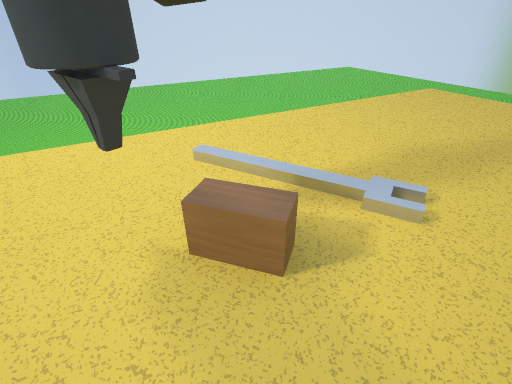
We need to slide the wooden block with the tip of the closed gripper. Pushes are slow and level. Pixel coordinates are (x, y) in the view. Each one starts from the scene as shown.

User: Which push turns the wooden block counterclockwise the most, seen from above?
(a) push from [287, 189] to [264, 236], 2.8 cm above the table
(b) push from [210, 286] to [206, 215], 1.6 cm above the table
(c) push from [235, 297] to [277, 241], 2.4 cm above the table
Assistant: (c)
